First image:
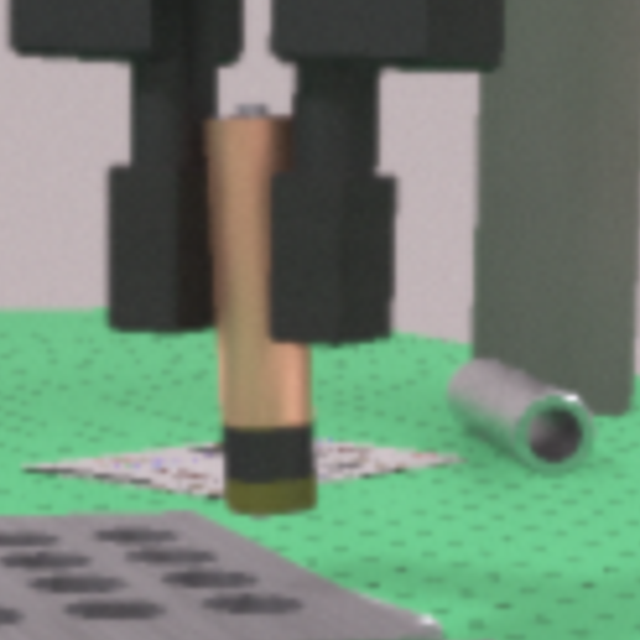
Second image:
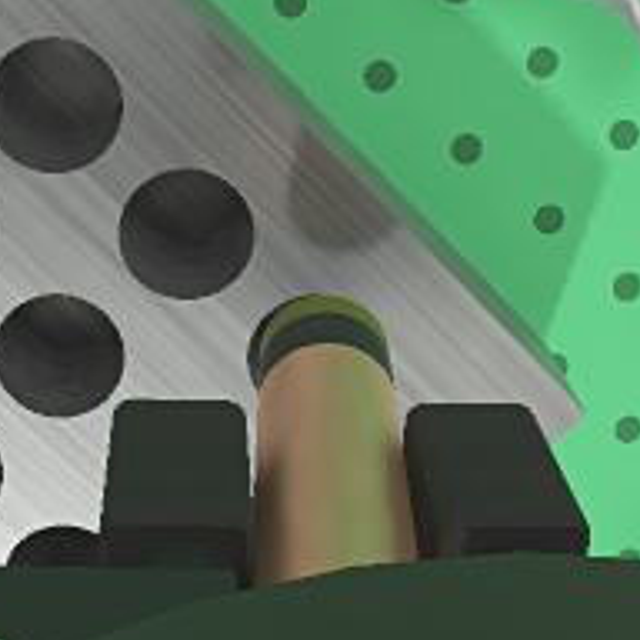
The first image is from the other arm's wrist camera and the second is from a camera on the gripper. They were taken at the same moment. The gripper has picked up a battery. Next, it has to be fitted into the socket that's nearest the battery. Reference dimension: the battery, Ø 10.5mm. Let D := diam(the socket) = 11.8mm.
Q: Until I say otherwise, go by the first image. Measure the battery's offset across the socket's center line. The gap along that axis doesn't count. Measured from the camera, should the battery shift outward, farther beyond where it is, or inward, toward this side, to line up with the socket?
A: Inward

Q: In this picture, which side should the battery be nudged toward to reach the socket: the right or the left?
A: It should be nudged toward the left.

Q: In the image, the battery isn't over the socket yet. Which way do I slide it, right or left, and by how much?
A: Left, 1.9 mm

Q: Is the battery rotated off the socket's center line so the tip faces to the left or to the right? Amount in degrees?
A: 4 degrees right

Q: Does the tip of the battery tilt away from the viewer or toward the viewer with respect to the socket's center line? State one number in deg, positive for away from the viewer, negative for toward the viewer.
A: +1

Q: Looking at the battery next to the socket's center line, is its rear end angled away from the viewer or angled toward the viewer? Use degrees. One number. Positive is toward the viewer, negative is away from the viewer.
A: +1

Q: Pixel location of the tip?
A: (271, 509)

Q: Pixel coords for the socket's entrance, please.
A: (252, 604)

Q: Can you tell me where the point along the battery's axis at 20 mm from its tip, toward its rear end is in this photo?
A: (263, 333)

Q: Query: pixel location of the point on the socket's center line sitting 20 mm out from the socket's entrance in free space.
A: (256, 427)

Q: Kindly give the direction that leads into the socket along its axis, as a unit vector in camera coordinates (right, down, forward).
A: [-0.04, 0.98, 0.19]

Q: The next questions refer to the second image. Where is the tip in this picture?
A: (324, 353)

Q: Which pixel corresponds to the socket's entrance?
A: (313, 357)

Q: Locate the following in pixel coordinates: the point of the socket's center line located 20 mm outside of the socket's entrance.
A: (332, 452)

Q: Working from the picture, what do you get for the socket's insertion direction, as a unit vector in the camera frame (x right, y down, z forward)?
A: [-0.04, -0.29, 0.96]

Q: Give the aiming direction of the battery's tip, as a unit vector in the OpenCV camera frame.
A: [0.02, -0.33, 0.94]

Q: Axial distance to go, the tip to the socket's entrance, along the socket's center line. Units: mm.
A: 10.2 mm

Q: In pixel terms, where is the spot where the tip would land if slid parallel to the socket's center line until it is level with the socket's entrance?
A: (315, 311)

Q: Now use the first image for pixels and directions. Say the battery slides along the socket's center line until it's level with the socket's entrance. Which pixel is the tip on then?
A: (269, 598)

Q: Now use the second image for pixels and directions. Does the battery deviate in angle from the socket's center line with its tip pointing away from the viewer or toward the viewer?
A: toward

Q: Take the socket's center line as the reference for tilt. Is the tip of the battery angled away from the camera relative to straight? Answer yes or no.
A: no
